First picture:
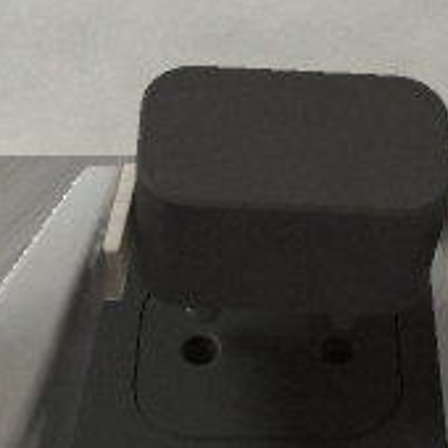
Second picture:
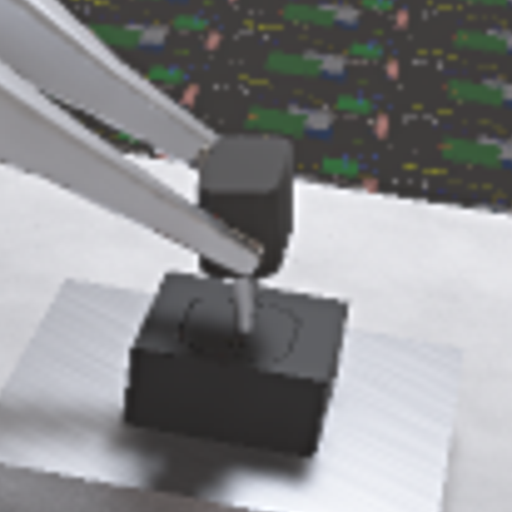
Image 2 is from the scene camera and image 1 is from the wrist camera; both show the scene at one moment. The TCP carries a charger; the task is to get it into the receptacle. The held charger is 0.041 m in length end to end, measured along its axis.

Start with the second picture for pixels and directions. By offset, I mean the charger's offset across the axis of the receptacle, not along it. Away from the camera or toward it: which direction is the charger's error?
Toward the camera.
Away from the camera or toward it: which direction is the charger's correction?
Away from the camera.
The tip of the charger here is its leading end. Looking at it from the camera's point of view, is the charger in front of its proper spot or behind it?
front
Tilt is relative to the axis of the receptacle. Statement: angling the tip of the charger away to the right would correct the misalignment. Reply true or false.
false
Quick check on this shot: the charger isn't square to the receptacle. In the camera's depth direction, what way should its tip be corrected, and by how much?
Toward the camera, 3°
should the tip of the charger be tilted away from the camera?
no
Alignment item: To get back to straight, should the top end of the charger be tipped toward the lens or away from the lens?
The top end should be tipped 3° away from the lens.
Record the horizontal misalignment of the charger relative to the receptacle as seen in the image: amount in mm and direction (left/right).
2 mm right
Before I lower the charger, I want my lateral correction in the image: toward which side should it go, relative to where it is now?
The left.
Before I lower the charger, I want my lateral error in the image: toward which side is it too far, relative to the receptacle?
The right.
